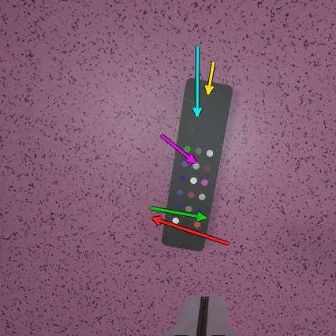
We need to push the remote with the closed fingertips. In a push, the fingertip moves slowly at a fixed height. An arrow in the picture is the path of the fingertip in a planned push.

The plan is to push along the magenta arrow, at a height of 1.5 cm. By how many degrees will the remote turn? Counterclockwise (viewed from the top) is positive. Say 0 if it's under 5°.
-11
